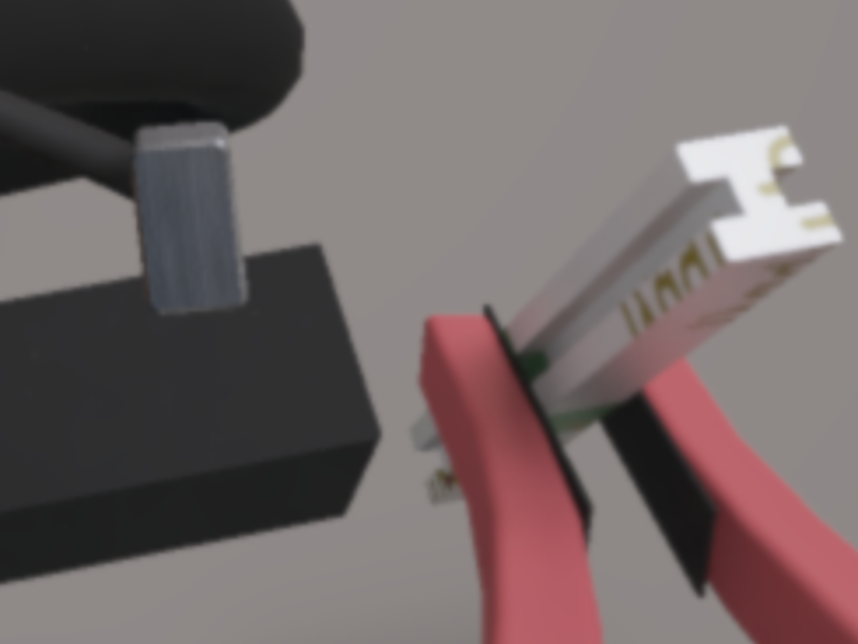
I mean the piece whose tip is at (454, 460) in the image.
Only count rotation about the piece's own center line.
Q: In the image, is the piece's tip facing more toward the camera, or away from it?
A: away
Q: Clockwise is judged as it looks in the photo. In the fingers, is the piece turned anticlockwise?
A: yes
